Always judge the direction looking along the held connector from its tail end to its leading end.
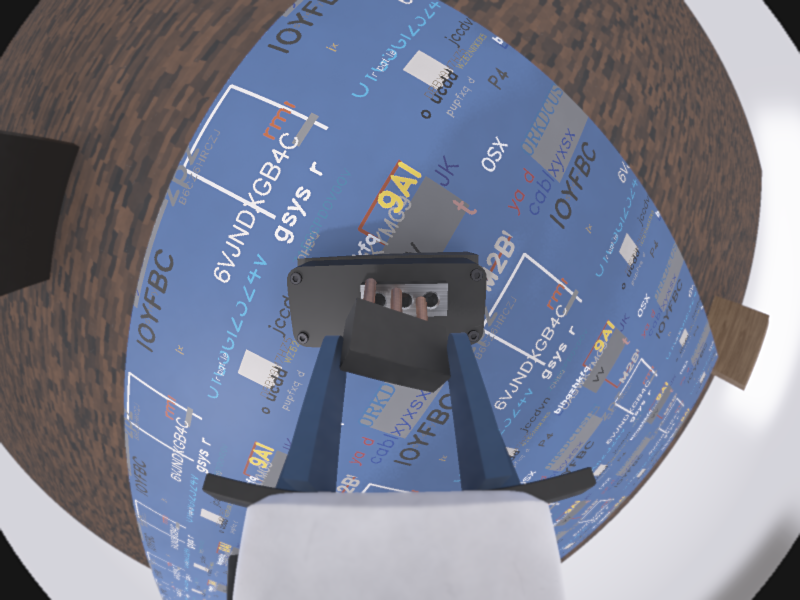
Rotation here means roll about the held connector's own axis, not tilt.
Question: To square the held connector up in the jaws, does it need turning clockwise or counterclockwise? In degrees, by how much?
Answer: counterclockwise, 26 deg
